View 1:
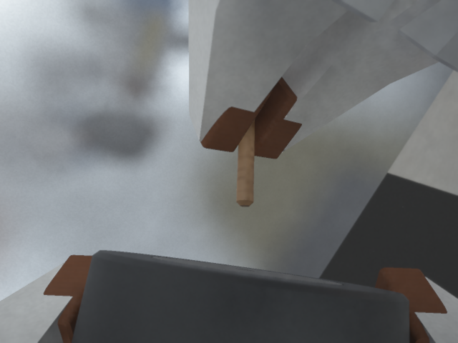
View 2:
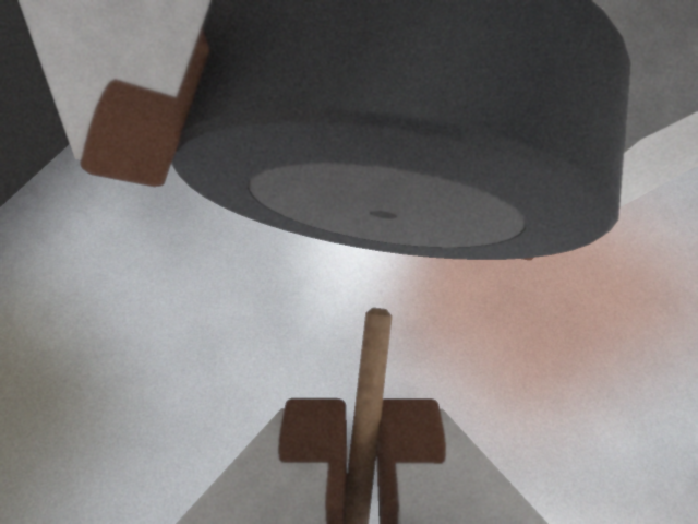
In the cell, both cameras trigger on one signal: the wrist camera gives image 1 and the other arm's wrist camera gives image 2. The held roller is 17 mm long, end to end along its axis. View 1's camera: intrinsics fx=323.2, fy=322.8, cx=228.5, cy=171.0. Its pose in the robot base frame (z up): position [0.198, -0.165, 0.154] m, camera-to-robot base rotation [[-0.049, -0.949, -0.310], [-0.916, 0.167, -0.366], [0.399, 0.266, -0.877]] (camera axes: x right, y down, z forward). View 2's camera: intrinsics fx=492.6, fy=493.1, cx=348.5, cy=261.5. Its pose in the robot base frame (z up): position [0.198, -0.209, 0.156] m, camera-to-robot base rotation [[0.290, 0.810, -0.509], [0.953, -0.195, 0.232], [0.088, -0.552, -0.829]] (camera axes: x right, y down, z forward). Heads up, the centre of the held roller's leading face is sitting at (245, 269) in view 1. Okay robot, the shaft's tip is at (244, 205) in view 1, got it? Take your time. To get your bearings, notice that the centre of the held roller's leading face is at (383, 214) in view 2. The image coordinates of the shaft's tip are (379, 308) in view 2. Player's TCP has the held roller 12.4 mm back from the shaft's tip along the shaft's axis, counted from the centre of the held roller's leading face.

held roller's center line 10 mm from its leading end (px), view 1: (238, 325)
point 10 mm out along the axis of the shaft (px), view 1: (243, 256)
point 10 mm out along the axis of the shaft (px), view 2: (388, 232)
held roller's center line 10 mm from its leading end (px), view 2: (394, 144)
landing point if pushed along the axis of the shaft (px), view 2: (372, 307)
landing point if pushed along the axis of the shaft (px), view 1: (246, 207)
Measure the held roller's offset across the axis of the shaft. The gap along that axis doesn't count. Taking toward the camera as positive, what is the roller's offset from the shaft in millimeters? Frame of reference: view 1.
-1.0 mm
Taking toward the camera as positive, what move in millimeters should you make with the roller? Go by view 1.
1.0 mm
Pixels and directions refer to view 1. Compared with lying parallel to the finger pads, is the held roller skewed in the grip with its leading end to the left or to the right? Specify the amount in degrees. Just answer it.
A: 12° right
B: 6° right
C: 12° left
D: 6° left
B
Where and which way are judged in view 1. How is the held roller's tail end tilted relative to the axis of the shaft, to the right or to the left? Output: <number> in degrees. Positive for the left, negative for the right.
6
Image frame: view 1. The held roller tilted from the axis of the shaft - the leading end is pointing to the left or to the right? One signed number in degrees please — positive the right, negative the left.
6
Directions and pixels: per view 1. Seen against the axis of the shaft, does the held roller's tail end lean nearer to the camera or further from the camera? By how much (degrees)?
4° further
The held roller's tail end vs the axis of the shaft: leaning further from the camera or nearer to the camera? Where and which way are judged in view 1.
further
